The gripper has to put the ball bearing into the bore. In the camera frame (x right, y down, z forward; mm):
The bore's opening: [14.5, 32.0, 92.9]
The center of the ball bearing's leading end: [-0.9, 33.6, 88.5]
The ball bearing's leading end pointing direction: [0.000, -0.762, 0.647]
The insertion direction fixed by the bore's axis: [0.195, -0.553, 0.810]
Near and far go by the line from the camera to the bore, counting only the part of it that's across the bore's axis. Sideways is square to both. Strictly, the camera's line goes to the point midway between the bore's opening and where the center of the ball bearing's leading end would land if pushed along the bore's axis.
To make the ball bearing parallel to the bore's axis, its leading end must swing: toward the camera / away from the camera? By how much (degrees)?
15° away
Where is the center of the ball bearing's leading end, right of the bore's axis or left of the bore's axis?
Left
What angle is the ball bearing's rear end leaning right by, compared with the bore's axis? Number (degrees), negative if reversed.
+12
